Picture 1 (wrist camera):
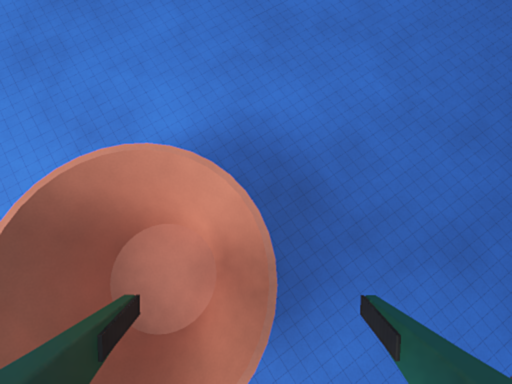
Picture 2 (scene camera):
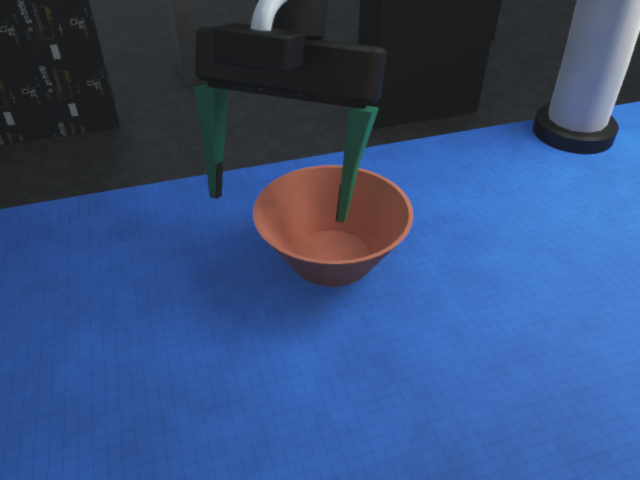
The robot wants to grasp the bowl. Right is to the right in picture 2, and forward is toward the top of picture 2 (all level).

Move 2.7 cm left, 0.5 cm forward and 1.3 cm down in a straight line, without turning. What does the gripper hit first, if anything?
Nothing
